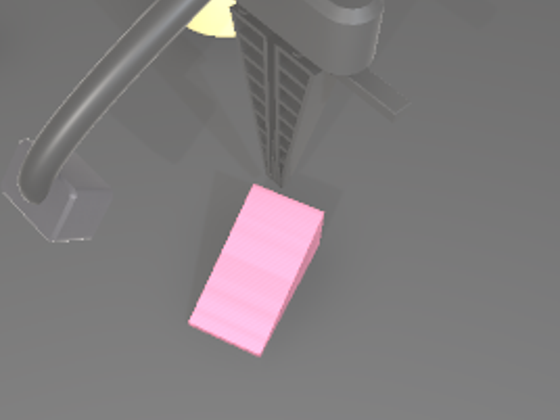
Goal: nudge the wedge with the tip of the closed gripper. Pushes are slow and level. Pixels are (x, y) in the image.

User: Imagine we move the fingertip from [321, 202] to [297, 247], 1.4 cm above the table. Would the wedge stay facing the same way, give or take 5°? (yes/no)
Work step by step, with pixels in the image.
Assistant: In the image, it goes mostly down.
The center of mass is at [265, 258].
The push's line passes right of the center of mass.
Pushing down, right of the center of mass, turns it clockwise.
Answer: no
